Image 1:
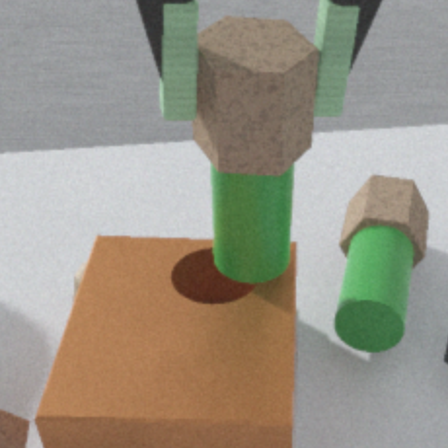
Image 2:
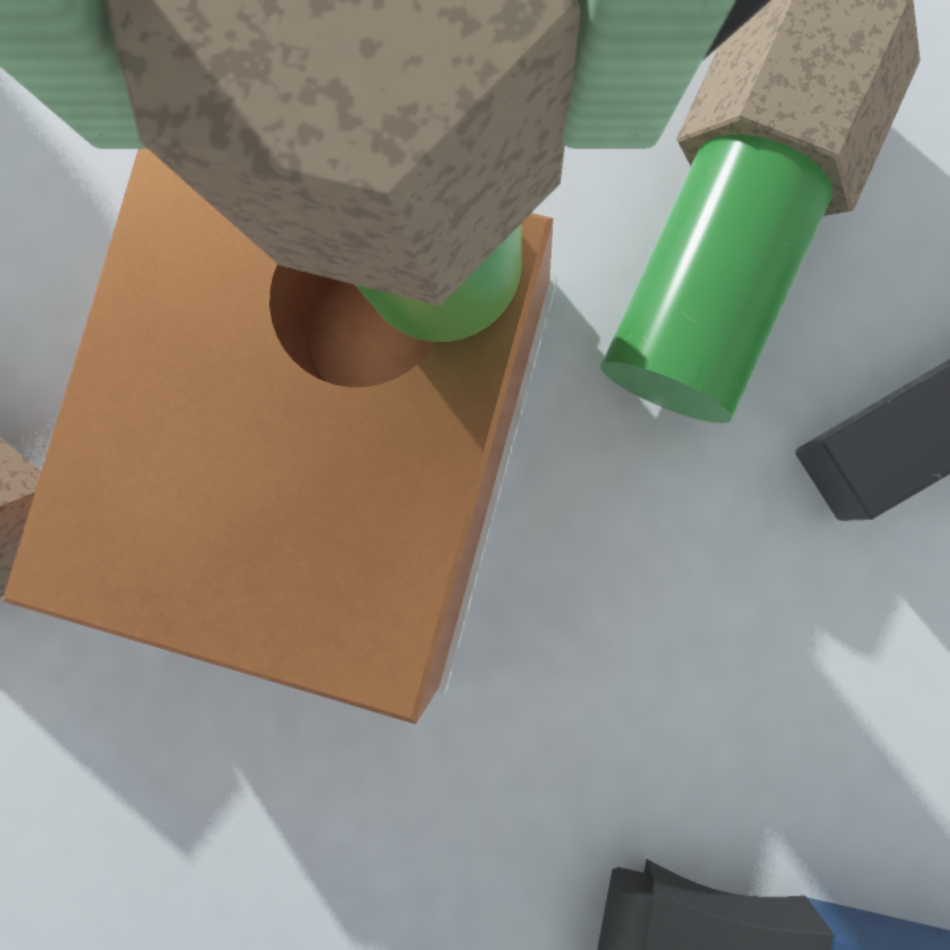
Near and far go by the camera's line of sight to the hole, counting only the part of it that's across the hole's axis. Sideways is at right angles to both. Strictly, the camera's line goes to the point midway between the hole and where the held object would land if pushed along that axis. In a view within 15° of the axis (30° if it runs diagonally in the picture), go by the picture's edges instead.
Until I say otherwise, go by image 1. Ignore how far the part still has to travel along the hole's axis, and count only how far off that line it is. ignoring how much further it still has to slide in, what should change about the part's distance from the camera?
make it closer
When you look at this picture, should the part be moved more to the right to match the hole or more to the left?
left
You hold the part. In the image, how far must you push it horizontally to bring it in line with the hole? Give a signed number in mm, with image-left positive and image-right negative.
+12.1 mm
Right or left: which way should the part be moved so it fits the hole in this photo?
left
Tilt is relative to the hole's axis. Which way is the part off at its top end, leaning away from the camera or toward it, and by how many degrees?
Toward the camera, 3.2°
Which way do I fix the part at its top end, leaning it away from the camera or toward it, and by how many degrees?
Away from the camera, 3.2°
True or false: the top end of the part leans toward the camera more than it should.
True
